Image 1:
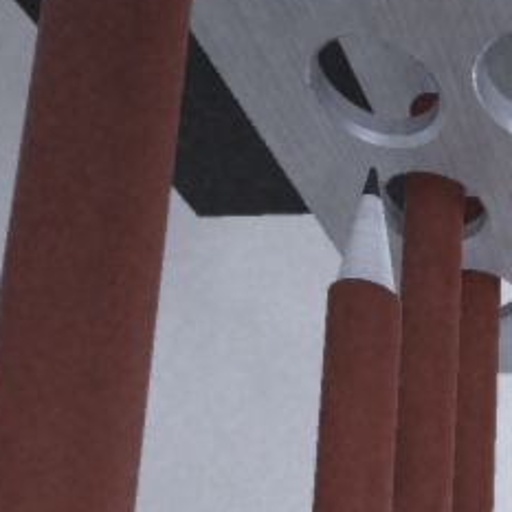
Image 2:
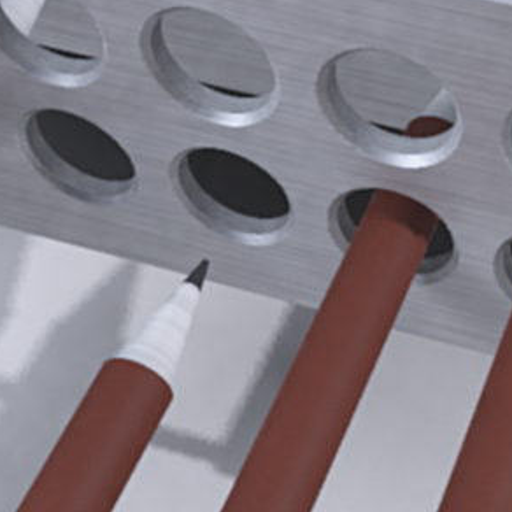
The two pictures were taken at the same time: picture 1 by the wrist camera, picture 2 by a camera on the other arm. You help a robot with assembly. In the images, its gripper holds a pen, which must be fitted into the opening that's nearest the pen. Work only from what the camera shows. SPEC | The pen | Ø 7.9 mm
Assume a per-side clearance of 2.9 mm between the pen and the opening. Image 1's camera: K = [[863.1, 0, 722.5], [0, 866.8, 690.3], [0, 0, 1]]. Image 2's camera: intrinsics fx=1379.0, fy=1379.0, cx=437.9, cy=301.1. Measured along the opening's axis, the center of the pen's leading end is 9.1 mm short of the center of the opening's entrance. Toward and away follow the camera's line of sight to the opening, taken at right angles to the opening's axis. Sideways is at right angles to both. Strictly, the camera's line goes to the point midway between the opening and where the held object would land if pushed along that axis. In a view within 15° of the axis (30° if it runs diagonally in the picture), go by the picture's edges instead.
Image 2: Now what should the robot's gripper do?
It's lined up and straight, so slide it straight in.
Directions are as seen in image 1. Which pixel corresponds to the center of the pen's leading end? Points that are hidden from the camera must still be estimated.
[373, 169]
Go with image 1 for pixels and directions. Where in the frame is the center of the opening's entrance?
[378, 95]
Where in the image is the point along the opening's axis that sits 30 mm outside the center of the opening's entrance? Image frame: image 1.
[363, 327]
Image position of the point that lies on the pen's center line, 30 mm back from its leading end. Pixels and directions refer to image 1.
[358, 407]
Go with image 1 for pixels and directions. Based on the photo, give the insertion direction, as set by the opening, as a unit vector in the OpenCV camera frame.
[-0.02, -0.98, 0.18]
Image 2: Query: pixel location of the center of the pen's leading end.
[206, 261]
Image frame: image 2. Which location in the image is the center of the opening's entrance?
[230, 197]
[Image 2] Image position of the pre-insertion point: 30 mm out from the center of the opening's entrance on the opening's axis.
[110, 409]
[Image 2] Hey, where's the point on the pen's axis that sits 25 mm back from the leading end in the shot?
[101, 447]
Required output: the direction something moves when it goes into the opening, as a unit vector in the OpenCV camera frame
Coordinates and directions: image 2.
[0.31, -0.74, 0.59]
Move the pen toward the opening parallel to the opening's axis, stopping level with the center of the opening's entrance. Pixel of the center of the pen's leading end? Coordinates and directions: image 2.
[239, 202]
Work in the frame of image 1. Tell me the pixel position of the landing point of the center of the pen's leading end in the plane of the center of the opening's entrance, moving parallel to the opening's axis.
[377, 102]
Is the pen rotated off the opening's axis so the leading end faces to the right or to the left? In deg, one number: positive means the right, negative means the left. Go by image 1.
0
